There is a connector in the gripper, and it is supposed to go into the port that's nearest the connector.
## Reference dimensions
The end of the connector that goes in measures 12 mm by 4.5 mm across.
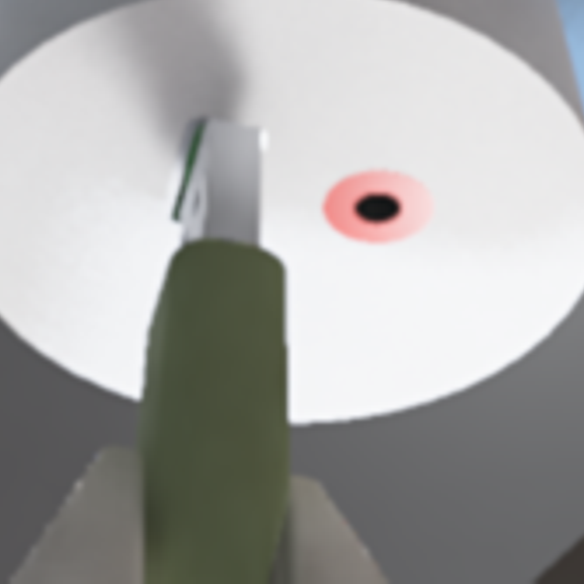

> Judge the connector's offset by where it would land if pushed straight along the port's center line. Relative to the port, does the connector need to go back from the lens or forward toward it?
Back from the lens, 4 mm.
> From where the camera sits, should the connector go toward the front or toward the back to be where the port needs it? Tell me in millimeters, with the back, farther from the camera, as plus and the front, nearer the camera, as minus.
+4 mm
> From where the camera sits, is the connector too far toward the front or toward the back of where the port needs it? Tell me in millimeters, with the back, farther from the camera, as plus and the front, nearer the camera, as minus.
-4 mm
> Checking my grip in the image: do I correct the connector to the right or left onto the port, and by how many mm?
Left, 1 mm
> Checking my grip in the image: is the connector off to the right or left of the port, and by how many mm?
Right, 1 mm
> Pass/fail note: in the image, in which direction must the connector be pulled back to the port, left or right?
Left
